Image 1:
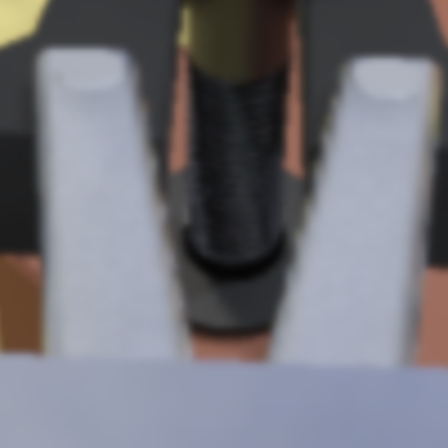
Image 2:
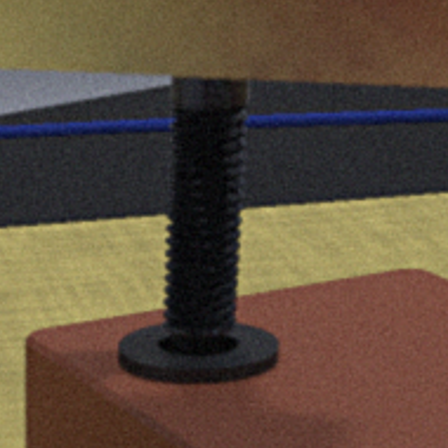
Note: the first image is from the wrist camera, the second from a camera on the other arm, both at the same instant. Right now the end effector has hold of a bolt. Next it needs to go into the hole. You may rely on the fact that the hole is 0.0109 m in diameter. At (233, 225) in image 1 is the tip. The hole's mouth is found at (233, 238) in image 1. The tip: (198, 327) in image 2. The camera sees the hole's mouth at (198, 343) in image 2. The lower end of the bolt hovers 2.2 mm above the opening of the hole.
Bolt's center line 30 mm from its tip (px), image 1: (239, 31)
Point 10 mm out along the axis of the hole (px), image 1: (235, 180)
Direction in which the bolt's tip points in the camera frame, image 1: [-0.01, 0.70, 0.72]
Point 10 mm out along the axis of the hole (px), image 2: (201, 269)
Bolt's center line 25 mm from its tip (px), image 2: (208, 131)
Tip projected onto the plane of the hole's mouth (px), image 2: (198, 343)
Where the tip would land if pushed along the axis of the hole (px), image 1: (233, 237)
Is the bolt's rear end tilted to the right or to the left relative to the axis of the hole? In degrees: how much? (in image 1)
0 degrees
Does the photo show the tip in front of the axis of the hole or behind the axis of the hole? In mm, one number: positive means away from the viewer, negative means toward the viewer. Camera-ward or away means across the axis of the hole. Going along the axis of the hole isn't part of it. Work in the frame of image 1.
0.1
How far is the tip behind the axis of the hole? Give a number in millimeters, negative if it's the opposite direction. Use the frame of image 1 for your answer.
0.1
